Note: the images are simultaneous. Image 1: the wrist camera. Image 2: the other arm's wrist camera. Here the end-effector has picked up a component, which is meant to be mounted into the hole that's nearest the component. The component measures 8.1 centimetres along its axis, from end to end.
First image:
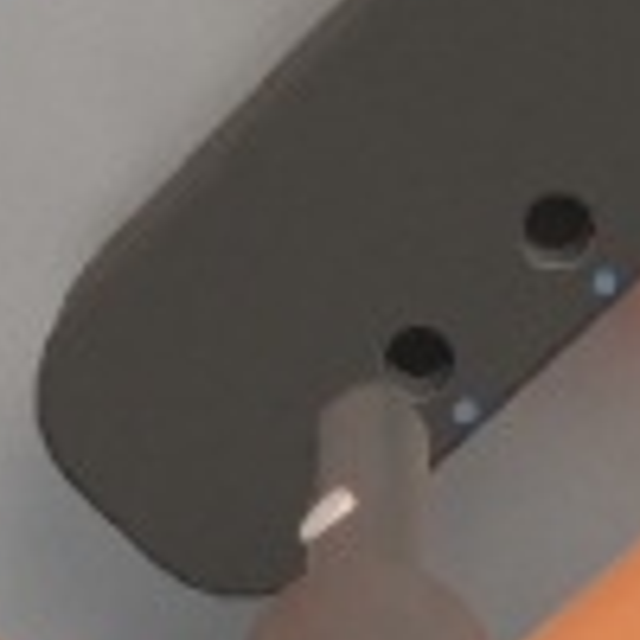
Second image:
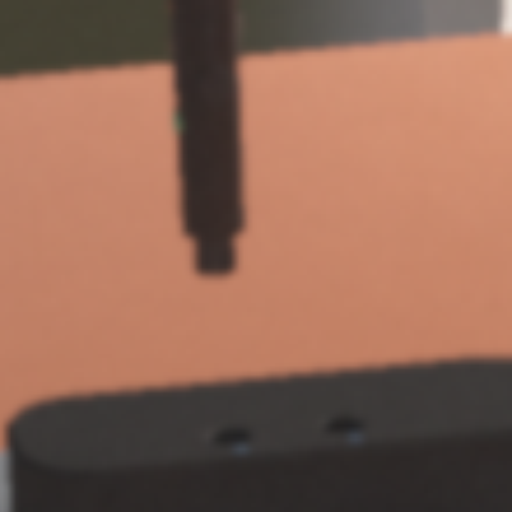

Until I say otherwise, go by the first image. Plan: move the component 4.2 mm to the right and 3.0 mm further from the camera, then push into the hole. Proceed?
No. Swing the component's rear end 4.6 degrees nearer to the camera, pivoting on its tip. Then make that move, and push it straight in.
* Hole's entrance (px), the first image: (418,363)
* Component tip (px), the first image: (369,414)
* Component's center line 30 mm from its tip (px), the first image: (368,580)
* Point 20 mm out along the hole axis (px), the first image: (419,435)
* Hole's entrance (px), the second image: (230,436)
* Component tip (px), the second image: (215,270)
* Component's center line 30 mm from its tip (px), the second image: (205,59)
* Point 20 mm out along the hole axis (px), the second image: (230,304)
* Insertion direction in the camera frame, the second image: [0.05, 0.90, 0.43]
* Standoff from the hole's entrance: 23.7 mm
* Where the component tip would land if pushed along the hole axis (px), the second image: (216,424)
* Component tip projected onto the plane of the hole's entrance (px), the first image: (372,330)
